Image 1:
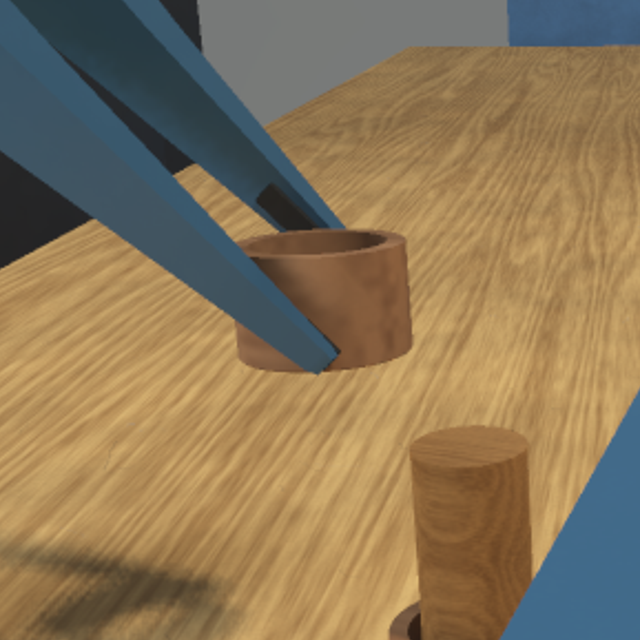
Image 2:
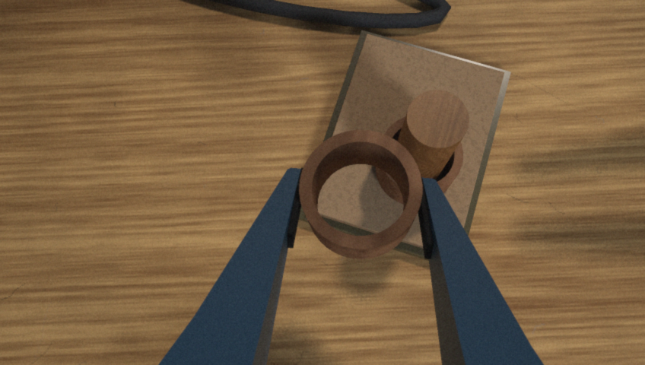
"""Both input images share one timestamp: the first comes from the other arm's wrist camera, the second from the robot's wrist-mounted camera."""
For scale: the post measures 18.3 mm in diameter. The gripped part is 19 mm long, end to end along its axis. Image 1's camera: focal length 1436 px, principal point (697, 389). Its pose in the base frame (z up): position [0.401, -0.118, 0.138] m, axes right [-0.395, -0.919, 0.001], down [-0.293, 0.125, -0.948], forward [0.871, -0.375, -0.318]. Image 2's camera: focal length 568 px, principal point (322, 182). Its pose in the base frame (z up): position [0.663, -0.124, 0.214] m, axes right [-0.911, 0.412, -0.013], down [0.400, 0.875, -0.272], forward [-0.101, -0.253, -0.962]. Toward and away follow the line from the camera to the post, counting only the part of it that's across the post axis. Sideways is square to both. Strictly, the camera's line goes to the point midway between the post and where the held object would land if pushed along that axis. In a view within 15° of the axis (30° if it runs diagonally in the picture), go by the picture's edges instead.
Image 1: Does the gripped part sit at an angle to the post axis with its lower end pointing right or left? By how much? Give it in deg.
0°

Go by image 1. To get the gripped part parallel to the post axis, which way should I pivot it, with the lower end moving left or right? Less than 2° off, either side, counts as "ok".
ok

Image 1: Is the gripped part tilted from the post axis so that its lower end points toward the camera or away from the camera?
Toward

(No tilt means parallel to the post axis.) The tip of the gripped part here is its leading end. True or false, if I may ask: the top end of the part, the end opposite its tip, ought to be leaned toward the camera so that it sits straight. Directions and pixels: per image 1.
True

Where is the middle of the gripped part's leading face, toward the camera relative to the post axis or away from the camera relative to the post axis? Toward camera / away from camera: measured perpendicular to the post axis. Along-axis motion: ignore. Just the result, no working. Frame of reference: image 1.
Away

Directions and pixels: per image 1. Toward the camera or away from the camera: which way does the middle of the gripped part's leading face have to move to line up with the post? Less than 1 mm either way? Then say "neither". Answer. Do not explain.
Toward

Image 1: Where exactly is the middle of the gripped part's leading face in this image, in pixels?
(327, 351)

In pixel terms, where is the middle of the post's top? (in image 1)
(469, 445)

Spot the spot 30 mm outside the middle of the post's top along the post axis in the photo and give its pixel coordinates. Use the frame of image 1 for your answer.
(459, 258)

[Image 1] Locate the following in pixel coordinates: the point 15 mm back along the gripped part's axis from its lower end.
(319, 264)

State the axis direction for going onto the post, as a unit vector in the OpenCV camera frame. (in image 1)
[0.00, 0.95, 0.32]

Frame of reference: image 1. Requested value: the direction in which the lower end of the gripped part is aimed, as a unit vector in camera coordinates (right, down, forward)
[0.01, 0.96, 0.27]

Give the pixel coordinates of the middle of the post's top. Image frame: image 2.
(437, 118)

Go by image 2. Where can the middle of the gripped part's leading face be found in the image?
(360, 205)

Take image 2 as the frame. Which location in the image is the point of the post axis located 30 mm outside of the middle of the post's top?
(460, 71)

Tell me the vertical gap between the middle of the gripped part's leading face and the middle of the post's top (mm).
8 mm

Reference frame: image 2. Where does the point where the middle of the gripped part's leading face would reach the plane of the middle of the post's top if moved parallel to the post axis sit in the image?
(358, 211)

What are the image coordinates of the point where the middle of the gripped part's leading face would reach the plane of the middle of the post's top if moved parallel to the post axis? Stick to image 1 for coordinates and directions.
(330, 395)

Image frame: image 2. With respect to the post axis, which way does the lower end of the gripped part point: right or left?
Right

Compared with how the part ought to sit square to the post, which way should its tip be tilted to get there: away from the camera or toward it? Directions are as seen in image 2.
Toward it

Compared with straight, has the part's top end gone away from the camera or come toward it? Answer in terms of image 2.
Toward
